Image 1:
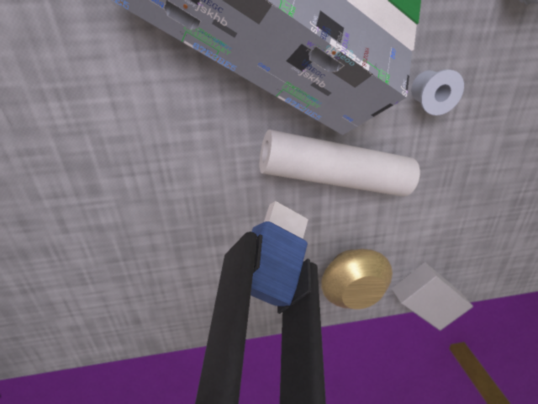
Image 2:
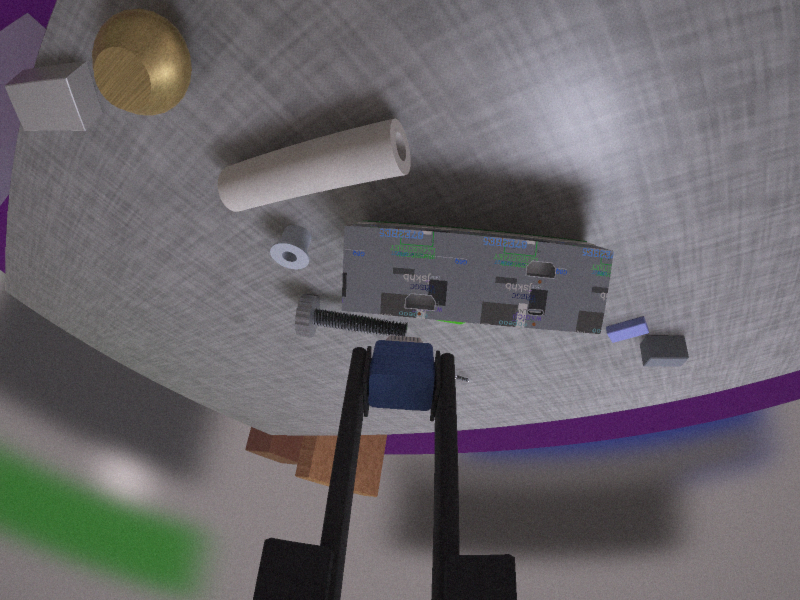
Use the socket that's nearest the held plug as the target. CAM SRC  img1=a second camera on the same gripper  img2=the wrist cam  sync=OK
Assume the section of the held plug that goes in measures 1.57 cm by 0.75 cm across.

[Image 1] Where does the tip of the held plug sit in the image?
(287, 212)

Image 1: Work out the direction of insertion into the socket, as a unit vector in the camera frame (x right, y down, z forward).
[0.24, -0.90, 0.36]

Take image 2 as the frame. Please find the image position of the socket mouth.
(420, 301)

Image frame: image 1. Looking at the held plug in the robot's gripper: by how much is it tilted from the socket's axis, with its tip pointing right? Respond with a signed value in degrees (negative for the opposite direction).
3

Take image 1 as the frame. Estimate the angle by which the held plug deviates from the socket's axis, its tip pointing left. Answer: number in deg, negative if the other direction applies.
-3

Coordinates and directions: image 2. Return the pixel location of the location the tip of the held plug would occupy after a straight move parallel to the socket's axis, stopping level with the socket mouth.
(420, 298)

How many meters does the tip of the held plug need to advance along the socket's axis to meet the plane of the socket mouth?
0.0774 m

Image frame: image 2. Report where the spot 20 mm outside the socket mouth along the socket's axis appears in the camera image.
(417, 311)

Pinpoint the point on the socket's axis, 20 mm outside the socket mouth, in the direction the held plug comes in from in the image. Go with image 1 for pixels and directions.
(316, 94)

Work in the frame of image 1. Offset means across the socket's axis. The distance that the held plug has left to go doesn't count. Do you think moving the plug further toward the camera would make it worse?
No

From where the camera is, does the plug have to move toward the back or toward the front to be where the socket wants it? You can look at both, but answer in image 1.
front

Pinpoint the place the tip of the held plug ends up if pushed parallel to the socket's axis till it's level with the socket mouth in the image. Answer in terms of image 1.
(322, 63)

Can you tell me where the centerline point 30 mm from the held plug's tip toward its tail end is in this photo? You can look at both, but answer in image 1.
(265, 285)

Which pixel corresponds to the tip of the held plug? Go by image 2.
(404, 345)

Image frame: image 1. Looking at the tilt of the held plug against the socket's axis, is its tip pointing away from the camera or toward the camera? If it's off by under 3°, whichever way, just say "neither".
away

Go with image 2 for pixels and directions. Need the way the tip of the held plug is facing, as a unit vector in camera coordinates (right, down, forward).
[0.04, -0.30, 0.95]

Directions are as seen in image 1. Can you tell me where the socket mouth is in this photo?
(324, 61)

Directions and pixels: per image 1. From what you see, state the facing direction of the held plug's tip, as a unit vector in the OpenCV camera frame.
[0.28, -0.85, 0.45]

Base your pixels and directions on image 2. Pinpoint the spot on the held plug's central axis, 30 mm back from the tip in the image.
(401, 386)

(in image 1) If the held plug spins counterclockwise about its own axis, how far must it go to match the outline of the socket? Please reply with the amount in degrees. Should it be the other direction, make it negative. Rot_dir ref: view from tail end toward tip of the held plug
0

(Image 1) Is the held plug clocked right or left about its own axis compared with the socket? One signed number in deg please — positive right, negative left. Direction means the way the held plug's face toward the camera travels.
0

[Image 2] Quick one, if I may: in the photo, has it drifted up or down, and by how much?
Up, 1.8 mm

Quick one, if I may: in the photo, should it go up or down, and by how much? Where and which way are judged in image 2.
Down, 1.8 mm
